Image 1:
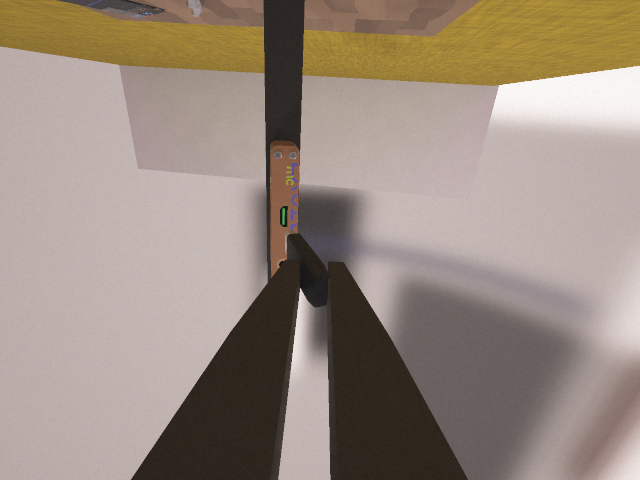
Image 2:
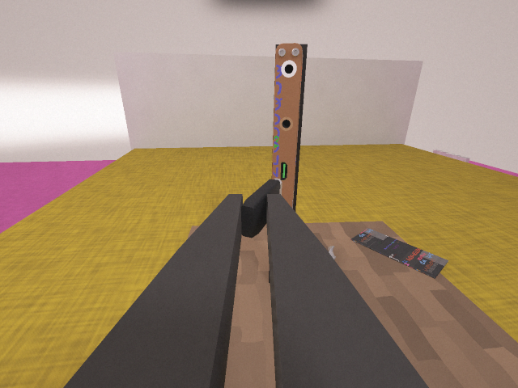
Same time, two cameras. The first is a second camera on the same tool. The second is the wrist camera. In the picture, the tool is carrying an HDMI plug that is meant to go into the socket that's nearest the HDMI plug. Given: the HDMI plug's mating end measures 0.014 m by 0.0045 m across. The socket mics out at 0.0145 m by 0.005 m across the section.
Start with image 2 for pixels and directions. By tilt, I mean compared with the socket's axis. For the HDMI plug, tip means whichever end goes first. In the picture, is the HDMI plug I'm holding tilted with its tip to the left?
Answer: No
